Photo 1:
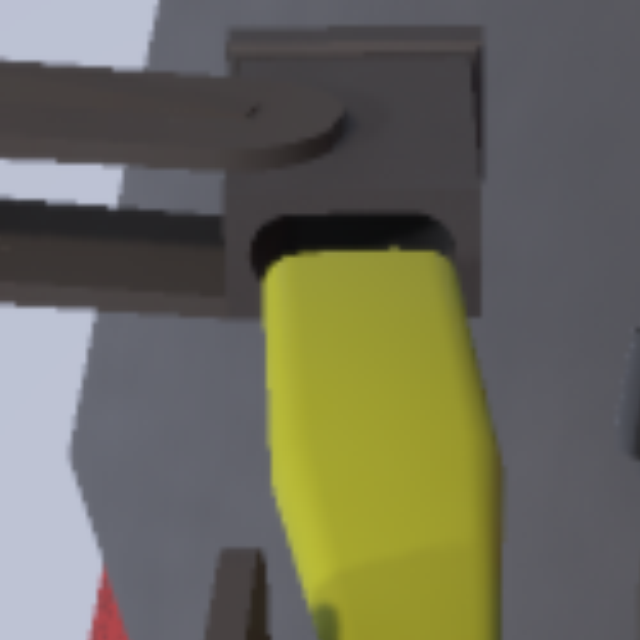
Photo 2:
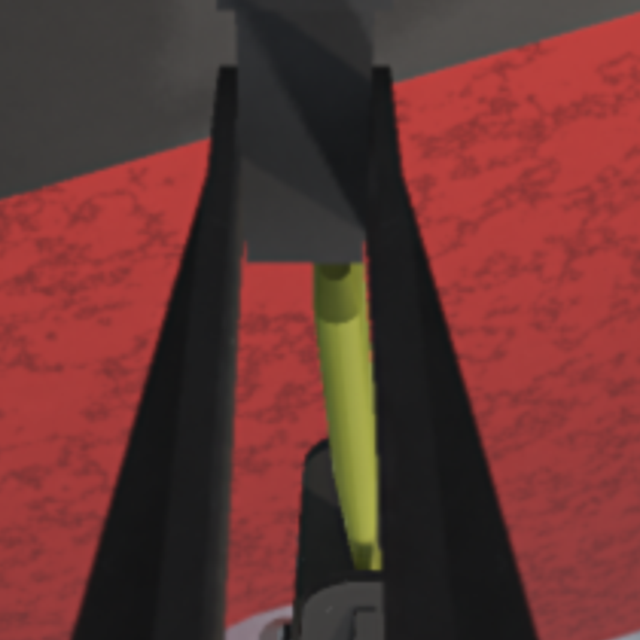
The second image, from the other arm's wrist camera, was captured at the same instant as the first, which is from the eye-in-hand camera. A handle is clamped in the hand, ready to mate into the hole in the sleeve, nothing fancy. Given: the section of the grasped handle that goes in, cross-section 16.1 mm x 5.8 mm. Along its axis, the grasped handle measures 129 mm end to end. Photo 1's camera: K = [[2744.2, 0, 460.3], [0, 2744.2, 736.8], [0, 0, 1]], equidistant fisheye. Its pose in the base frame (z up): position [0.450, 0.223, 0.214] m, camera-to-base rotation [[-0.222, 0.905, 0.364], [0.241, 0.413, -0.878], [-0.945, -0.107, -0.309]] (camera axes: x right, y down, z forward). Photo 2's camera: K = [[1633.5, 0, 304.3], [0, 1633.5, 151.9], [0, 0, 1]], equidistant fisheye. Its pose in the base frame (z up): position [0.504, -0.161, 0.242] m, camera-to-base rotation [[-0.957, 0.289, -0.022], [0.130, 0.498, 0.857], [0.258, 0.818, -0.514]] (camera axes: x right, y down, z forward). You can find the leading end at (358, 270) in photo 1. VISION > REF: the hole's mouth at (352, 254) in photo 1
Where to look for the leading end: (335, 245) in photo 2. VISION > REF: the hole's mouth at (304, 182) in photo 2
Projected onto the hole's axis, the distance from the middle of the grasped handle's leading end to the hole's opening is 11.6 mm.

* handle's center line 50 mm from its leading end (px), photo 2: (355, 457)
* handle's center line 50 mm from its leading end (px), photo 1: (392, 510)
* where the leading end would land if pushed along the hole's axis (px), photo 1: (359, 218)

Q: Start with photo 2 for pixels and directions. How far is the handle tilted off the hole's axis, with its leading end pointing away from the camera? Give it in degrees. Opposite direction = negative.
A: -3

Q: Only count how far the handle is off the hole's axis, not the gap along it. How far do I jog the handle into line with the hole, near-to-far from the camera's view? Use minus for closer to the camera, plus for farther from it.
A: -0.7 mm

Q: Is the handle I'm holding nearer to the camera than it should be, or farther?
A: It's farther than it should be.

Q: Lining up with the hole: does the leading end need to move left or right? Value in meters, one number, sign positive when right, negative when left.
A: -0.0034

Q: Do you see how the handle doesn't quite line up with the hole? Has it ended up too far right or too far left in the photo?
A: It's ended up too far right.

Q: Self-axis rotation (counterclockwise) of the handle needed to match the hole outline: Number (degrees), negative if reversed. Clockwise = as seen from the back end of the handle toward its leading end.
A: 0
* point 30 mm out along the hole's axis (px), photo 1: (349, 402)
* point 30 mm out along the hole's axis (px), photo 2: (304, 345)

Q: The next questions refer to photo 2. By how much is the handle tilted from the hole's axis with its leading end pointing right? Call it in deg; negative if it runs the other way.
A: -4

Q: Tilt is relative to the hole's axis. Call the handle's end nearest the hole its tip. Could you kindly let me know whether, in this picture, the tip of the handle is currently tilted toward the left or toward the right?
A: The tip is tilted toward the left.
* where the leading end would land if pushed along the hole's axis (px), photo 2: (336, 178)
